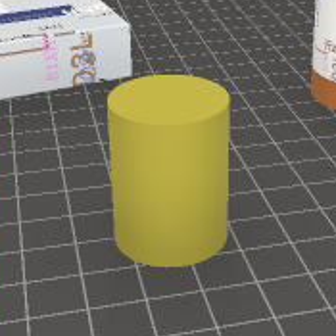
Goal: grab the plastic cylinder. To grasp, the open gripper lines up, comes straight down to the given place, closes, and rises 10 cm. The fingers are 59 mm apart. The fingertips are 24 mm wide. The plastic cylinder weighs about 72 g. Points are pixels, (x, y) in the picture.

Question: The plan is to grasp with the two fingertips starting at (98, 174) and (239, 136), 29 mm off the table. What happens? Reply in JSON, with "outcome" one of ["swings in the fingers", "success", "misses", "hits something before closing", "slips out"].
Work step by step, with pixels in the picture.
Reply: Way in: clear.
The fingers overlap it by 28 mm from their tips.
Width at the pads: 41 mm
Once gripped, the pads press on it head-on.
Weight: about 72 g
Center of mass: (170, 168), 9 mm horizontally from the middle of where it's gripped
The pads can hold that.
Answer: {"outcome": "success"}
